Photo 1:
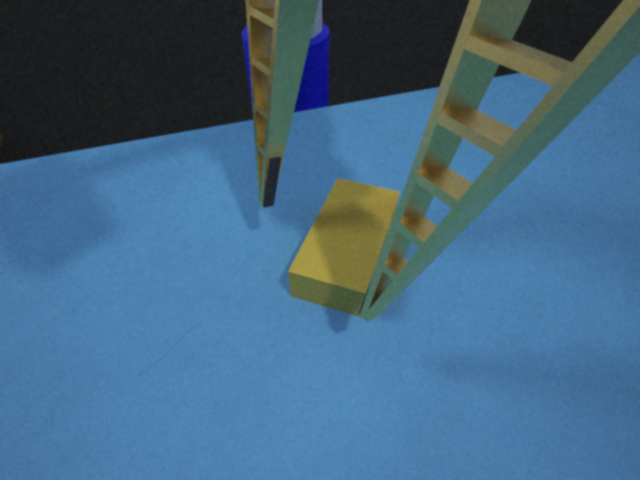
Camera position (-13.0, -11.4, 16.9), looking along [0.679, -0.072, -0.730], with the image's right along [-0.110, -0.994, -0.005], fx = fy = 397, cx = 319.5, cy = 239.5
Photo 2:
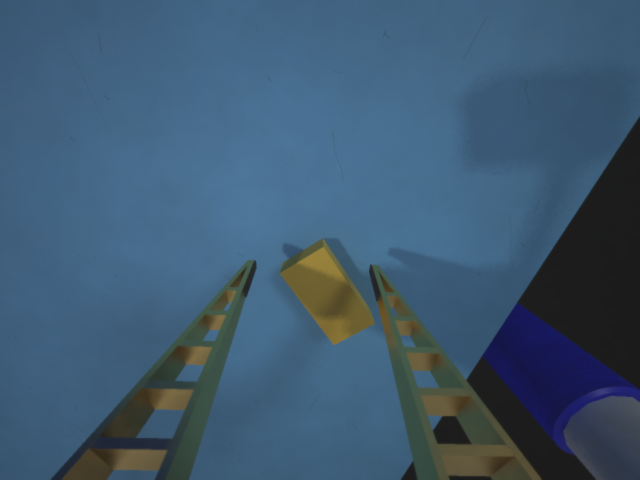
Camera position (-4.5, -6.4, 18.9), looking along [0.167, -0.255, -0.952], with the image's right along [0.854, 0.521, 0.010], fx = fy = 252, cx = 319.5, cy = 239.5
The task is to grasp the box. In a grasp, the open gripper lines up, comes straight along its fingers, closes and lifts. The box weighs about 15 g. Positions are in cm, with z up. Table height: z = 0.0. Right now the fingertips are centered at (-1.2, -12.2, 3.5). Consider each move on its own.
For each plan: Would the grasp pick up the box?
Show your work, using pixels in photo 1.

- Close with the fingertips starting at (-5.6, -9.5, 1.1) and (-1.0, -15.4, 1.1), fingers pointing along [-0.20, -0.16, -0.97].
Open fingertips: (256, 374) and (374, 274)
Their height above the table: 1.1 cm
Way in: a finger hits the box at (368, 256).
Answer: No

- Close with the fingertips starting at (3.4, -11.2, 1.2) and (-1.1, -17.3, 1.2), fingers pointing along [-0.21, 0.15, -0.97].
Open fingertips: (286, 220) and (410, 272)
Their height above the table: 1.2 cm
Way in: clear.
The fingers overlap it by 1.0 cm from their tips.
Width at the pads: 3.9 cm
Once gripped, the pads press on it about 10° from head-on.
Weight: about 15 g
Center of mass: (348, 240)
The pads can hold that.
Answer: Yes

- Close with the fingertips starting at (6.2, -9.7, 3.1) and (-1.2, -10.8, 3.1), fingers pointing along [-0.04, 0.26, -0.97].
Open fingertips: (255, 165) and (278, 261)
Their height above the table: 3.1 cm
Way in: clear.
Between the pads: nothing. They close 3.6 cm to the side of it.
Answer: No

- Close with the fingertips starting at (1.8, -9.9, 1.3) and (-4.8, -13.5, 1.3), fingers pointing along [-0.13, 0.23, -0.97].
Open fingertips: (263, 241) and (349, 345)
Their height above the table: 1.3 cm
Way in: clear.
The fingers overlap it by 0.9 cm from their tips.
They meet a corner or a slope.
That's too steep for friction to hold.
Answer: No

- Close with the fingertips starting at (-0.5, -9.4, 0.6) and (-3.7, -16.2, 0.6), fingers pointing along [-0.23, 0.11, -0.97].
Open fingertips: (255, 283) and (400, 325)
Their height above the table: 0.6 cm
Way in: clear.
The fingers overlap it by 1.6 cm from their tips.
Width at the pads: 3.7 cm
Once gripped, the pads press on it head-on.
Weight: about 15 g
Center of mass: (348, 240)
The pads can hold that.
Answer: Yes

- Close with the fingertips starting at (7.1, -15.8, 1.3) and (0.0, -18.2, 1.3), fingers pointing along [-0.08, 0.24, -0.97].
Open fingertips: (353, 173) and (422, 253)
Their height above the table: 1.3 cm
Way in: clear.
The fingers overlap it by 0.9 cm from their tips.
They meet a corner or a slope.
That's too steep for friction to hold.
Answer: No

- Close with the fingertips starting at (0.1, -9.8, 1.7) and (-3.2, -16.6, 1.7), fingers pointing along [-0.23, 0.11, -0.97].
Open fingertips: (260, 260) and (409, 301)
Their height above the table: 1.7 cm
Way in: clear.
The fingers overlap it by 0.5 cm from their tips.
Width at the pads: 3.7 cm
Once gripped, the pads press on it head-on.
Weight: about 15 g
Center of mass: (348, 240)
The pads can hold that.
Answer: Yes

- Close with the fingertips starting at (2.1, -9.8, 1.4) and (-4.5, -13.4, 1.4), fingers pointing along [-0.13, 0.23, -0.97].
Open fingertips: (260, 236) and (344, 337)
Their height above the table: 1.4 cm
Way in: clear.
The fingers overlap it by 0.8 cm from their tips.
They meet a corner or a slope.
That's too steep for friction to hold.
Answer: No
